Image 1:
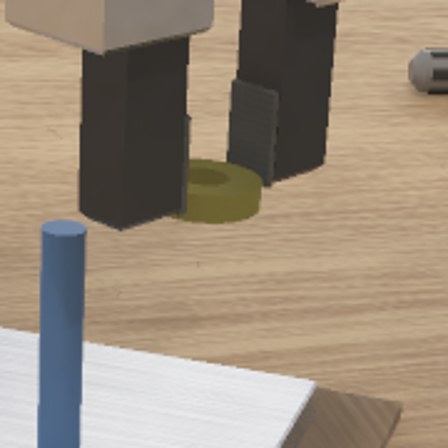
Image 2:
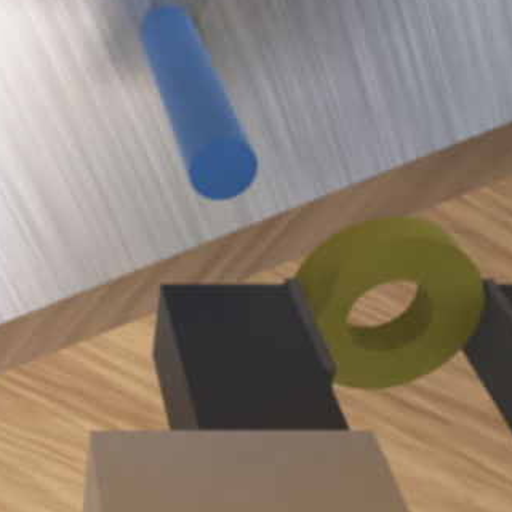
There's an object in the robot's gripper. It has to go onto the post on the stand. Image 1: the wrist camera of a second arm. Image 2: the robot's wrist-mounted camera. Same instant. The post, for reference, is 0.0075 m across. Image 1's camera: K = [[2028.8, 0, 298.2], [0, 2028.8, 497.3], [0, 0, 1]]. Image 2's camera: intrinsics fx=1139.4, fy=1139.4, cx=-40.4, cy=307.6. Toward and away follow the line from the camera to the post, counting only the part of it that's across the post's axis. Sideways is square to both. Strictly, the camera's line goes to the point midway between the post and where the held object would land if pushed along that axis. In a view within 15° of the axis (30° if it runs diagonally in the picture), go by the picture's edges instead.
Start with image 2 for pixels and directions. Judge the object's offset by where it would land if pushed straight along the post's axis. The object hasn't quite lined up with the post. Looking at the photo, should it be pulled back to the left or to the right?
It should be pulled back to the left.
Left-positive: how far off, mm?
-9 mm
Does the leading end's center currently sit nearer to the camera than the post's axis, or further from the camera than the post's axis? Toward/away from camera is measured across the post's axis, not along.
Further
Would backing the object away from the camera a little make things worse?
Yes
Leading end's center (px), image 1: (199, 204)
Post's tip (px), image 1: (64, 227)
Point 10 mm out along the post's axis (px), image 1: (65, 169)
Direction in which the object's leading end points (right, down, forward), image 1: [-0.10, 0.89, 0.44]
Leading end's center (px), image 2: (375, 292)
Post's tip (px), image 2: (223, 170)
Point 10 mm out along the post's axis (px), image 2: (242, 215)
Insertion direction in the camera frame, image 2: [0.00, -0.56, 0.83]
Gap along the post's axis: 4 mm
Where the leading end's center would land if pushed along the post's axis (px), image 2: (365, 274)
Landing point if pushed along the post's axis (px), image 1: (198, 226)
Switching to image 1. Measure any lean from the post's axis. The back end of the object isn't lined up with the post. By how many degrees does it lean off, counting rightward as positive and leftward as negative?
+2°
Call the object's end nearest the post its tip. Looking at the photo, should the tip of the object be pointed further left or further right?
It should be pointed further right.
